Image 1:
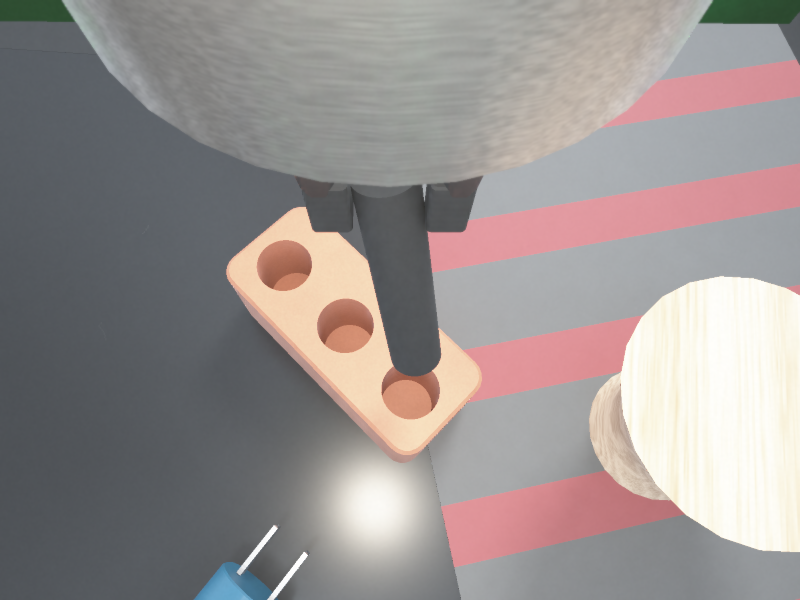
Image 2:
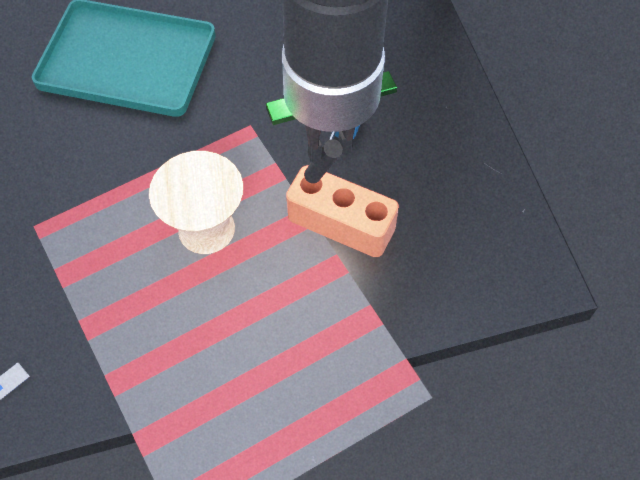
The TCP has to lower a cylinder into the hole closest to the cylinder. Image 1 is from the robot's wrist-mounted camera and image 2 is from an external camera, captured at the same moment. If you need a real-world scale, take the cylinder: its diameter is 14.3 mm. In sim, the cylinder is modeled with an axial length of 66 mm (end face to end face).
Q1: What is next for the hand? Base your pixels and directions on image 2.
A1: Tilt the cylinder's rear end 14° to the left and 16° further from the camera, pivoting on its tip. Shift the cylinder 5.6 mm further from the camera. Then guide it straight in.
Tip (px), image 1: (415, 354)
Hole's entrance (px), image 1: (410, 389)
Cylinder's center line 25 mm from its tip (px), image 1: (406, 299)
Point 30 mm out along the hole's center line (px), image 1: (416, 369)
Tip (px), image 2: (312, 174)
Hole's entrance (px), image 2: (311, 184)
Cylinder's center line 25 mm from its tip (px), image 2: (320, 165)
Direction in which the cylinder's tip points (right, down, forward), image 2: [-0.24, 0.22, 0.95]
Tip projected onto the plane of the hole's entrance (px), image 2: (313, 190)
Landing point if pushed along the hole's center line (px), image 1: (411, 371)
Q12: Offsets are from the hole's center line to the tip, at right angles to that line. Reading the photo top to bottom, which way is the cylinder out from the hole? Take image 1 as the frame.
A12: Toward the top
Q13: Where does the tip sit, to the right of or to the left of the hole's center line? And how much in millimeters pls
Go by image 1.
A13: 0.3 mm right
